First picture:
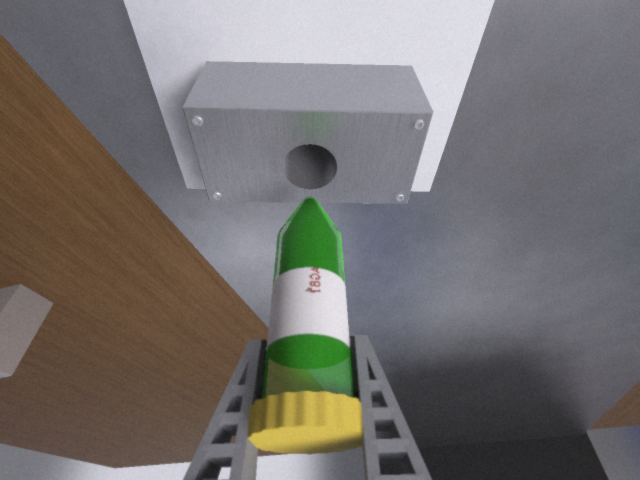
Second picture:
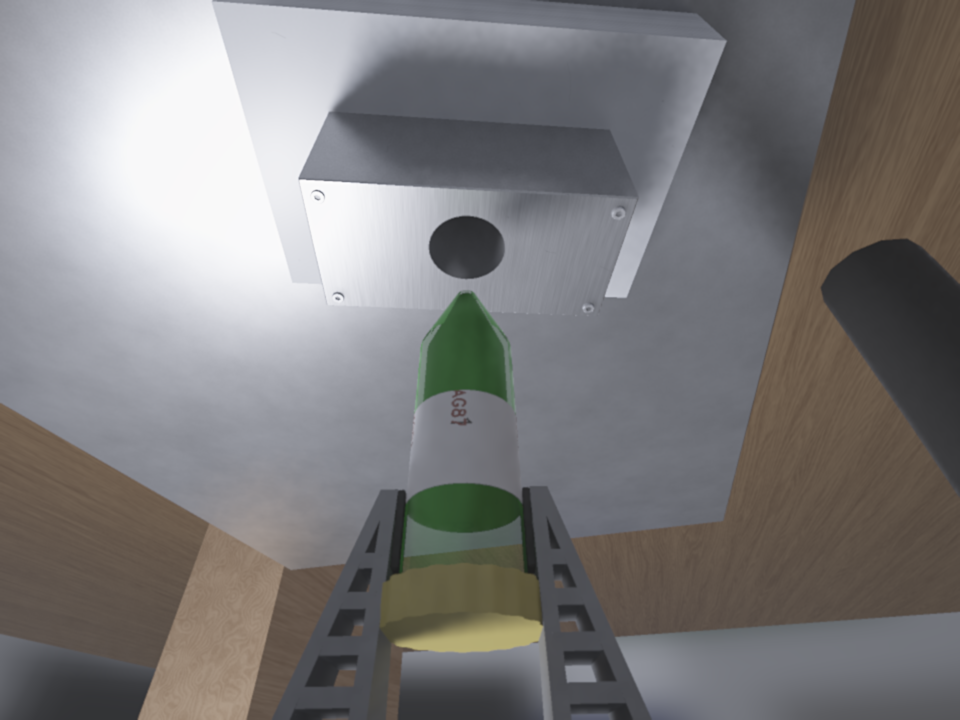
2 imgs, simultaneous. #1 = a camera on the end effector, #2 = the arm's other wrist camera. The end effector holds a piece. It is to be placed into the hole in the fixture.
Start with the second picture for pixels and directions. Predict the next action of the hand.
It's lined up and straight, so push it straight in.
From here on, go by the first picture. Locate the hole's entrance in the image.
(310, 168)
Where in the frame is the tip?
(309, 201)
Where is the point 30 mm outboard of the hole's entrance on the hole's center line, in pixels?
(309, 208)
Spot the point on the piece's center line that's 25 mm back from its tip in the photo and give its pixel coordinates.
(309, 242)
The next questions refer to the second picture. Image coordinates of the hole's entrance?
(466, 249)
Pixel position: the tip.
(466, 297)
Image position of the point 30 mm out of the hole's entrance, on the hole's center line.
(466, 305)
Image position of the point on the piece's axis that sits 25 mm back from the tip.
(465, 354)
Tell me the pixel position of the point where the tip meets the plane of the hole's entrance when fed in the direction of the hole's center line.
(466, 249)
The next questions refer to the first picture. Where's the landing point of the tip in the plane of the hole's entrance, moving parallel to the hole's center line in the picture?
(310, 167)
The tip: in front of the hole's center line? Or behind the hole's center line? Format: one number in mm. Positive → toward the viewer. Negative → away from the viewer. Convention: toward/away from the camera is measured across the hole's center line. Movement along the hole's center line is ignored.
0.3
